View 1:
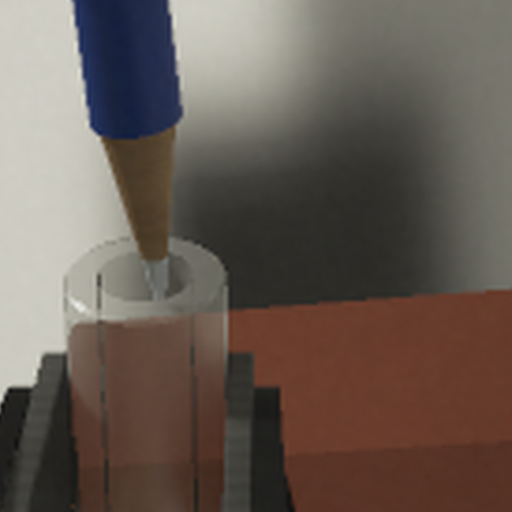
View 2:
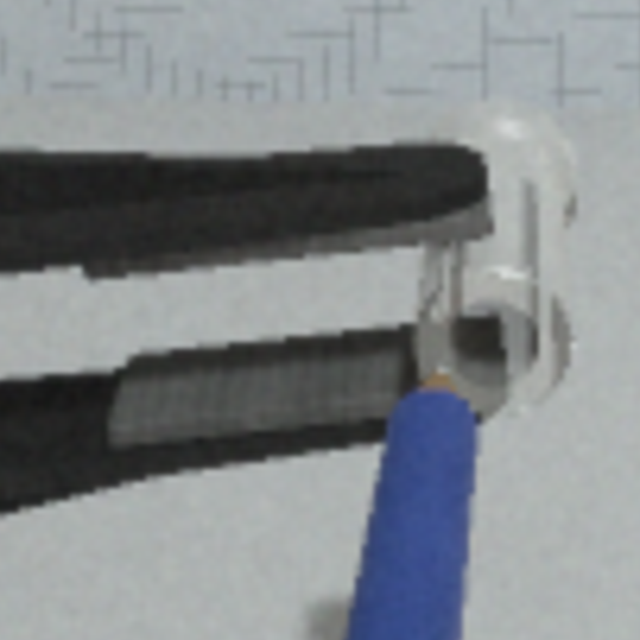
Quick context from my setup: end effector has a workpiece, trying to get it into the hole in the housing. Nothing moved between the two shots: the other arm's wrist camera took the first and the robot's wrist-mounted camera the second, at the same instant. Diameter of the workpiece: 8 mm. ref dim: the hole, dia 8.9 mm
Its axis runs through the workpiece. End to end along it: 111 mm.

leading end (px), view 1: [160, 298]
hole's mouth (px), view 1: [145, 275]
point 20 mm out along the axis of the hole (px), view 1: [139, 73]
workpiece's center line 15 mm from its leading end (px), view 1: [139, 144]
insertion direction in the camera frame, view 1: [0.00, 0.96, 0.28]
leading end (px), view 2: [441, 369]
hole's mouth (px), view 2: [492, 344]
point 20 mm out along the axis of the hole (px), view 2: [489, 436]
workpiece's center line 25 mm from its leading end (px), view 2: [428, 463]
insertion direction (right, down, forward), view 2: [-0.01, -0.23, 0.97]
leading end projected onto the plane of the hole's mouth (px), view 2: [441, 366]
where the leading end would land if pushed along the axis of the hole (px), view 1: [160, 305]
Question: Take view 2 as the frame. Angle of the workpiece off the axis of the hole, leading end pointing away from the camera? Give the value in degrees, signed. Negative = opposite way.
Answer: 5
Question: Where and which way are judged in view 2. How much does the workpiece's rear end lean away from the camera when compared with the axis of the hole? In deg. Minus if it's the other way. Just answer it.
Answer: -5
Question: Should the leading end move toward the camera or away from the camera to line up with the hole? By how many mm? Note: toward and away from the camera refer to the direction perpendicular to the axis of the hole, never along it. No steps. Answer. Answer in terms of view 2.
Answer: toward, 2.5 mm
